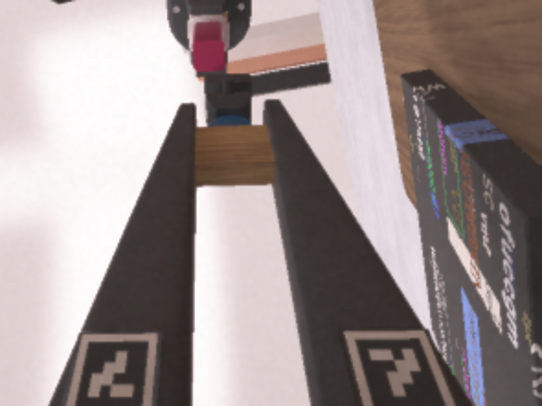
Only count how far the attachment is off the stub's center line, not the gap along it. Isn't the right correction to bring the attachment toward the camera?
Yes
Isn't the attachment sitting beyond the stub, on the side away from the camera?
Yes
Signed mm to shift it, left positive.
6.8 mm
